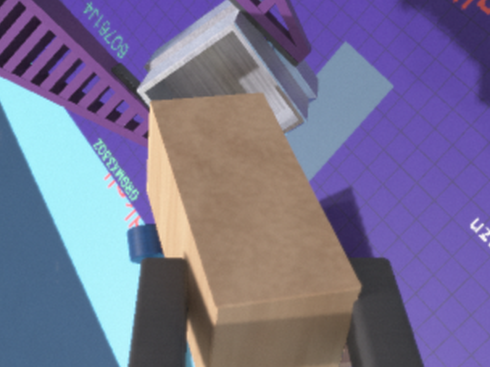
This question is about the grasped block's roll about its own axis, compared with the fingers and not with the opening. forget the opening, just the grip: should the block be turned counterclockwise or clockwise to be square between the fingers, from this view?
counterclockwise
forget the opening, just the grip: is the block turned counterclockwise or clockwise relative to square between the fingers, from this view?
clockwise
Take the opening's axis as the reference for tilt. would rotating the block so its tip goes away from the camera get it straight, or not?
yes
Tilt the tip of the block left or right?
Right
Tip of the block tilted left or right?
Left
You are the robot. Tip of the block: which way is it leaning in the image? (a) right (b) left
b
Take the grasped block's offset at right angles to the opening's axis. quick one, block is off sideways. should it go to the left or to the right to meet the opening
to the right
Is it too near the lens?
No
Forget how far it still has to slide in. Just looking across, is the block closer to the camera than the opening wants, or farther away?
farther away
